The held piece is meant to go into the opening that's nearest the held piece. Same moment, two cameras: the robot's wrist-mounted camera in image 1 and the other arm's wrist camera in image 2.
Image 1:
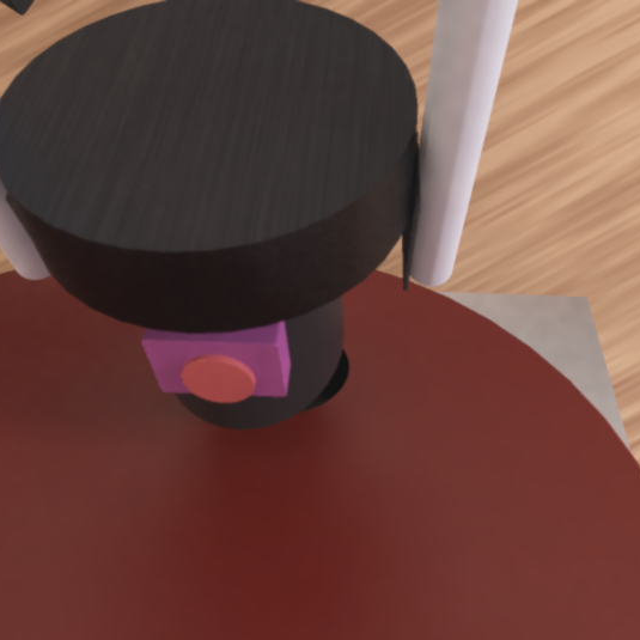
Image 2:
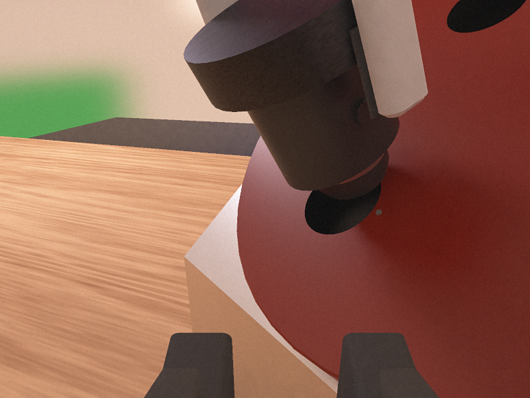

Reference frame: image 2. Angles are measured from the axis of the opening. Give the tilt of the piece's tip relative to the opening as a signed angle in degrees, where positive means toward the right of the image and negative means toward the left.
-10.7°

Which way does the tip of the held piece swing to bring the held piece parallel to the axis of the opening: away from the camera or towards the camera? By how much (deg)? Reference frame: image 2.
4.1° away

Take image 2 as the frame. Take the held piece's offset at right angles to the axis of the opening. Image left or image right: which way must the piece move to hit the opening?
Image left

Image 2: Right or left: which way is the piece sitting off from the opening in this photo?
right

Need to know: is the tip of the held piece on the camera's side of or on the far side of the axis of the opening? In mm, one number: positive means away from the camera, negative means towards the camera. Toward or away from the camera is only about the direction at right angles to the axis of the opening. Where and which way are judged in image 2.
0.4

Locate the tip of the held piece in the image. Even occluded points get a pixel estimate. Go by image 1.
(263, 377)

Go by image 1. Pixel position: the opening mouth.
(282, 367)

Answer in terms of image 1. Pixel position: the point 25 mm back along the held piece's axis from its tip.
(246, 295)

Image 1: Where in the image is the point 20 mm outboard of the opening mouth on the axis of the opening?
(275, 292)

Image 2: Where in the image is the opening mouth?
(341, 198)

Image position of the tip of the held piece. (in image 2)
(354, 177)

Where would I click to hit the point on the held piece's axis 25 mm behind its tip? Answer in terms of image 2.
(328, 118)

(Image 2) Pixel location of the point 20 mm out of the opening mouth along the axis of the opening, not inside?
(311, 162)

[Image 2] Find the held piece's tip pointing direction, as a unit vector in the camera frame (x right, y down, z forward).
[0.44, 0.72, 0.54]

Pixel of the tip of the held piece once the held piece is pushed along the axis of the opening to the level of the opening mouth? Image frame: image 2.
(359, 183)

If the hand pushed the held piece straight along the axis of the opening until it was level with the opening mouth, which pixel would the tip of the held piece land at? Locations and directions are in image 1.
(264, 390)

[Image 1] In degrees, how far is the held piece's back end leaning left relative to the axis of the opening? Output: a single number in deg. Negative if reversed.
2.7

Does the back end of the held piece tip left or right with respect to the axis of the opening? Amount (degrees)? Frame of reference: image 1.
2.7° left
